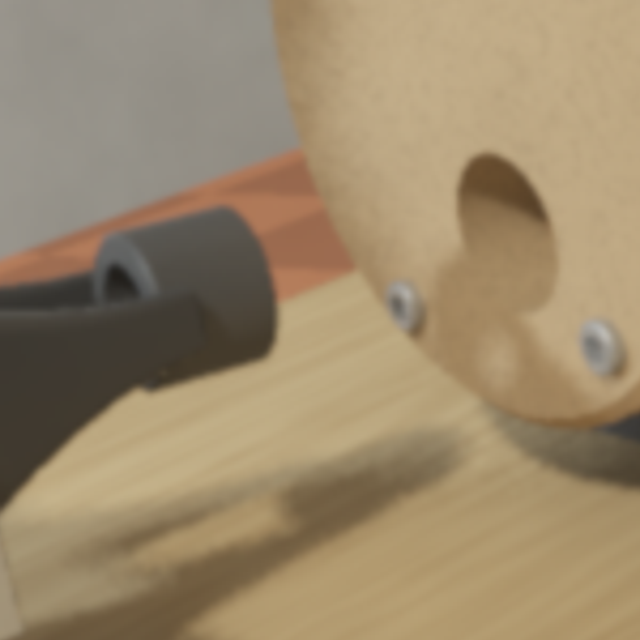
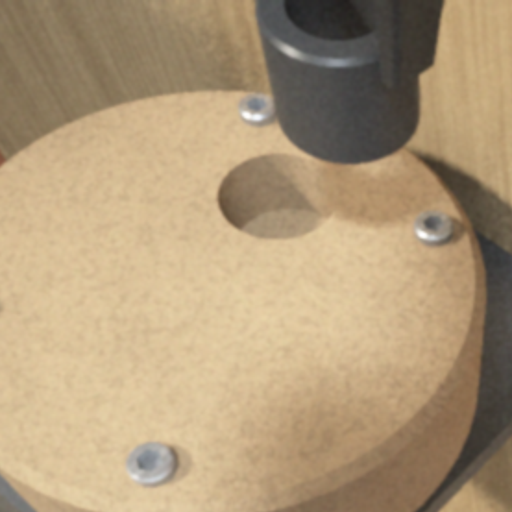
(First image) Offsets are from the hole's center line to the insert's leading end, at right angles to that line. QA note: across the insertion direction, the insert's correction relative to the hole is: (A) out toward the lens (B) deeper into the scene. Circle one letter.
A
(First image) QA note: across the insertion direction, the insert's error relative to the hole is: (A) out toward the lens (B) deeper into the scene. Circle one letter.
B
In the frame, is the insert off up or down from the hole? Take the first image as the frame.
up
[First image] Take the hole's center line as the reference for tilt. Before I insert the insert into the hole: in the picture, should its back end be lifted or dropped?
Dropped
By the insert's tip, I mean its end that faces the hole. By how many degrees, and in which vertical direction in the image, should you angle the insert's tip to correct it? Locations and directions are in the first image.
3° up
